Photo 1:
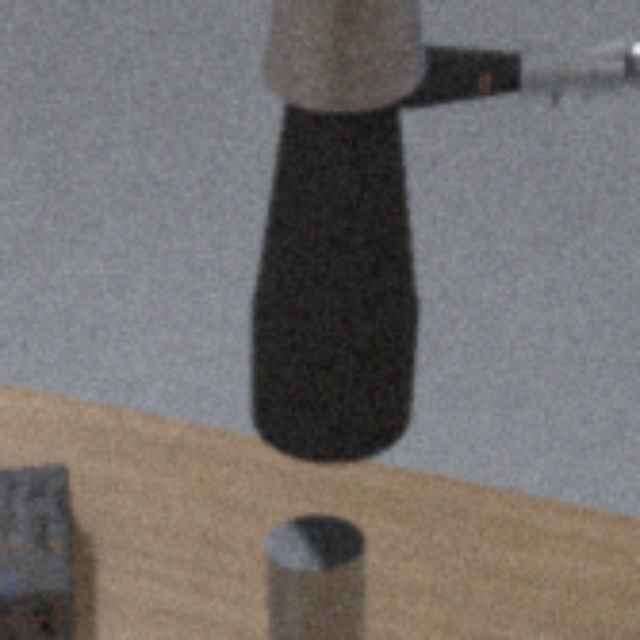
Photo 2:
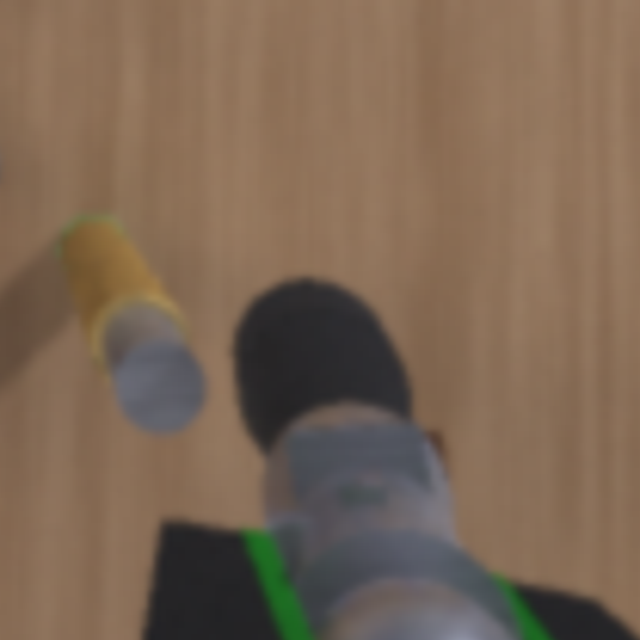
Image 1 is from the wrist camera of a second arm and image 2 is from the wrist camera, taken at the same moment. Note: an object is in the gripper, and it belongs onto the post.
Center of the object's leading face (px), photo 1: [331, 414]

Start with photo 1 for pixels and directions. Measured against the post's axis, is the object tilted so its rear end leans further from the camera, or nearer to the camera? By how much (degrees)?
8 degrees nearer
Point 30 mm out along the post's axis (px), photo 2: [198, 464]
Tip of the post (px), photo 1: [314, 542]
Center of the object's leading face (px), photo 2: [311, 356]
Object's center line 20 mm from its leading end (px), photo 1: [337, 242]

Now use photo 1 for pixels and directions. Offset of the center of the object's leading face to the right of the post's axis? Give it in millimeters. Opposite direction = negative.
1.7
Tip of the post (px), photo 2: [160, 386]
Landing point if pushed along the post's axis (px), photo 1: [331, 455]

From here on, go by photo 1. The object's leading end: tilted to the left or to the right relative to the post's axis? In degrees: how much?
2 degrees left

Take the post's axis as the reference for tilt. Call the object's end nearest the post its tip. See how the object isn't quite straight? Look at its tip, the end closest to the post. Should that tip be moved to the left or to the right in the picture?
Right

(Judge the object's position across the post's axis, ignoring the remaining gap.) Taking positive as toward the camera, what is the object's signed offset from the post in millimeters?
-15.1 mm
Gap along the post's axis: 4.7 mm
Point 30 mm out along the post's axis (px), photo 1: [309, 252]
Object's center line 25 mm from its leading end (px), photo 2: [337, 441]
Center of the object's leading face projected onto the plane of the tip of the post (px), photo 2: [302, 347]

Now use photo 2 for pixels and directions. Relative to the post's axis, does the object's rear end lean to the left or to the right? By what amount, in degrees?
7 degrees left
